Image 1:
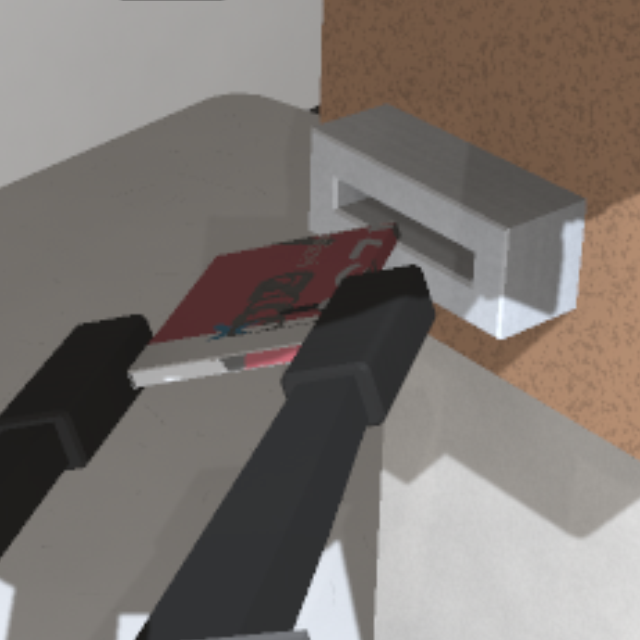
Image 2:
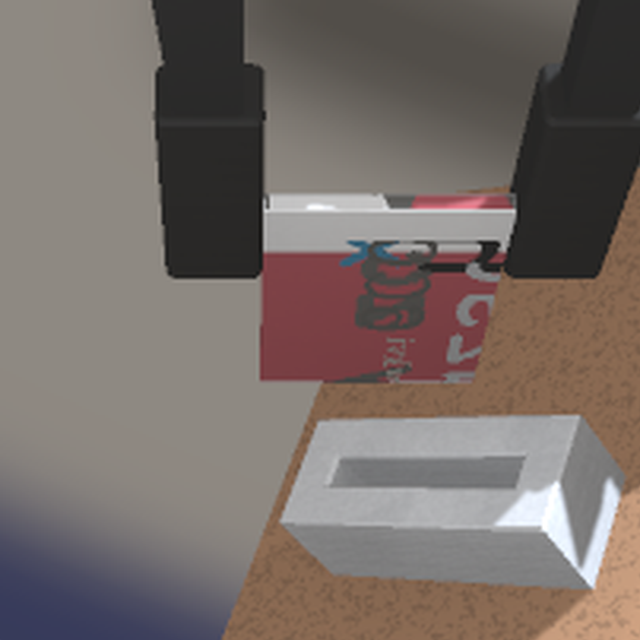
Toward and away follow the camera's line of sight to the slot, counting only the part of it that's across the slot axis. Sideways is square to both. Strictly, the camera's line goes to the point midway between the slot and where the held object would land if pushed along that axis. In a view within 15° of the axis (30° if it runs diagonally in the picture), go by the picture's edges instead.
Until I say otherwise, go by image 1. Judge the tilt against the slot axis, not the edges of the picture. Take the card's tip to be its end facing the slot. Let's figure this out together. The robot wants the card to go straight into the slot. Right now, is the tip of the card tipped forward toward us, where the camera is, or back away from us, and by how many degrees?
Back away from us, 31 degrees.
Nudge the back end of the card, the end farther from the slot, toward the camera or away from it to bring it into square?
Away from it
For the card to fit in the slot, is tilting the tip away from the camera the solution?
No
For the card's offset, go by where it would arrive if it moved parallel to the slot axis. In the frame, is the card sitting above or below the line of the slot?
Above
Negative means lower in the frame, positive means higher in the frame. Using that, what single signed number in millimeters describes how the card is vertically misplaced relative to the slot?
+2.2 mm
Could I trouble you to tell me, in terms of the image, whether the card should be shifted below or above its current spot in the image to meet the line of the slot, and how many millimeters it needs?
Below, 2.2 mm
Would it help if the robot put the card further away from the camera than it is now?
Yes
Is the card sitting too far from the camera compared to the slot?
No
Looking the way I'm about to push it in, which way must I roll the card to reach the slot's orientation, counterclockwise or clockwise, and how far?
Clockwise, 21°.
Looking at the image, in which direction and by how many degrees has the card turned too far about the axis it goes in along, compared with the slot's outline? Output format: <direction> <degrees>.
counterclockwise 21
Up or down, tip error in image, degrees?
Up 17°
